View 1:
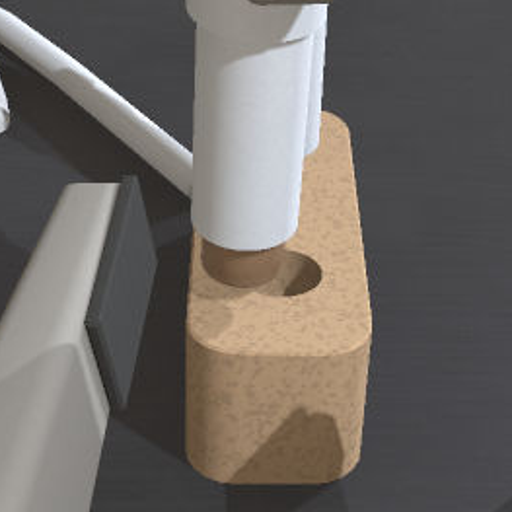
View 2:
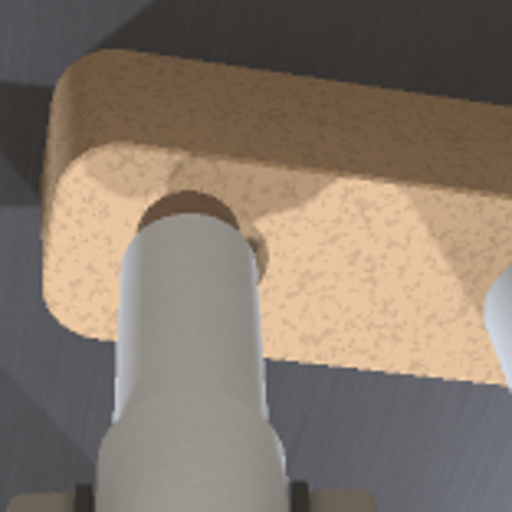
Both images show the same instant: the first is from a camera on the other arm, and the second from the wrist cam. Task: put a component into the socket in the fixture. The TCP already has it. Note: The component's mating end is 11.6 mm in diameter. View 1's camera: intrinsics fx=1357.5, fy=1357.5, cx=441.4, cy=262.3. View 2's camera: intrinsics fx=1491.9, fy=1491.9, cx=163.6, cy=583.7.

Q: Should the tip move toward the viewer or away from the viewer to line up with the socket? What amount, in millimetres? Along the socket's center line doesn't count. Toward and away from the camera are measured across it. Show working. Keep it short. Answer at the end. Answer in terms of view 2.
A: View 2: tip at x=188, y=234, socket at x=214, y=261
View 1: tip at x=242, y=263, socket at x=279, y=272
Let g be the gap along the axis, d the offset away from view 2's camera, and s the offset to the right in view 2
s ≈ -2.5 mm
In view 2 it looks -3.3 mm out along the axis: 0.54 g + 0.84 d + 0.01 s = -3.3
In view 1 it looks 1.0 mm out along the axis: 0.83 g + 0.2 d + 0.52 s = 1.0
Solving: g = 4.4 mm, d = -6.7 mm
=> 6.7 mm away
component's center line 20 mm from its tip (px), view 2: x=189, y=340
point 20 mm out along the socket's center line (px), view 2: x=231, y=362
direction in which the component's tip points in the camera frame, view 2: [0.00, -0.70, 0.71]
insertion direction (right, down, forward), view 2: [-0.06, -0.70, 0.72]
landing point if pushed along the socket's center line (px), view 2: x=185, y=214
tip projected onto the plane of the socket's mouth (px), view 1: x=241, y=289
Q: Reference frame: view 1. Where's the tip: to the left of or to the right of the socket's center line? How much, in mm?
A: 5.4 mm left
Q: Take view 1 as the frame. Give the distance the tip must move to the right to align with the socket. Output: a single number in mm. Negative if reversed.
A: 5.4
